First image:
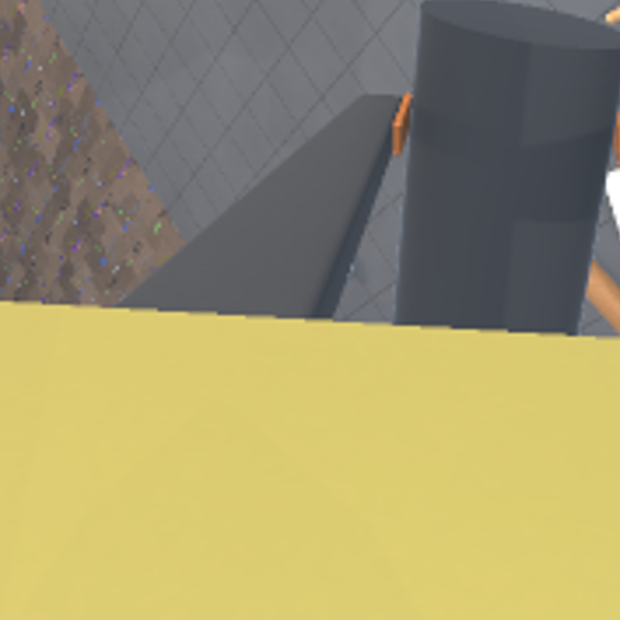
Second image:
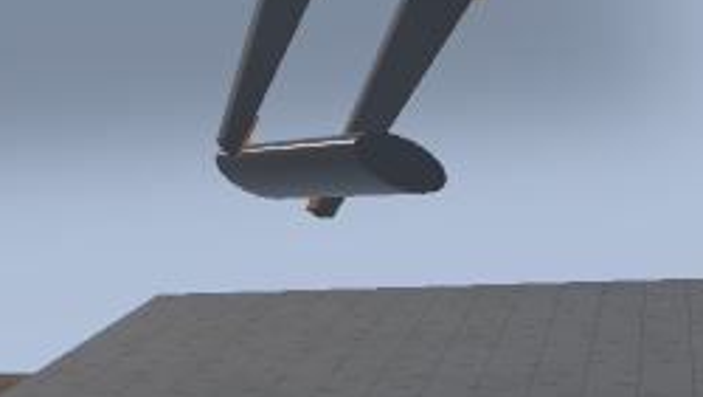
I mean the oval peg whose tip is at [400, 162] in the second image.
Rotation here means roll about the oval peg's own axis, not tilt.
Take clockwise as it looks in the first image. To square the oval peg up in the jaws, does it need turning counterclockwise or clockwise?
Counterclockwise
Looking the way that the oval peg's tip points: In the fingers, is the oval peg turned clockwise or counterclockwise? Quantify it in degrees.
Clockwise, 11°
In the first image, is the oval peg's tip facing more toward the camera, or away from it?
Away
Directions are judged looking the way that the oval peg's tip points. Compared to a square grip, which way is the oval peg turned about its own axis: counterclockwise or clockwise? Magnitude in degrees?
Clockwise, 11°
